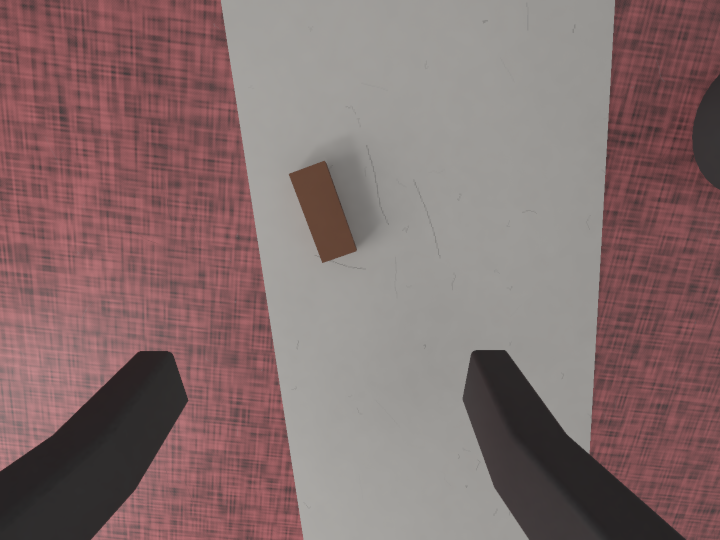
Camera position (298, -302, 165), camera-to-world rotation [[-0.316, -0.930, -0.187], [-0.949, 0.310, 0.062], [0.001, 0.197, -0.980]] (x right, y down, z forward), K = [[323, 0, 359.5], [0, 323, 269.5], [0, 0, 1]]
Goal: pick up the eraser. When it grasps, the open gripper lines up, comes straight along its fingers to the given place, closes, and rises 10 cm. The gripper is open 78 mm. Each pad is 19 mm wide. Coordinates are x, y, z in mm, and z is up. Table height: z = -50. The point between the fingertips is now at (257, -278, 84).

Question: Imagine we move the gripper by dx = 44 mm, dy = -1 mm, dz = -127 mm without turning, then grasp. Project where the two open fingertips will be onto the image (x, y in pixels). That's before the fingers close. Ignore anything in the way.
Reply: (262, 212) and (385, 212)

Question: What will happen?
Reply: It's held firmly, and lifts cleanly.

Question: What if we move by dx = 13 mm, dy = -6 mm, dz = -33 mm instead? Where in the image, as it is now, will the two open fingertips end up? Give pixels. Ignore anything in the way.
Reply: (230, 295) and (444, 294)
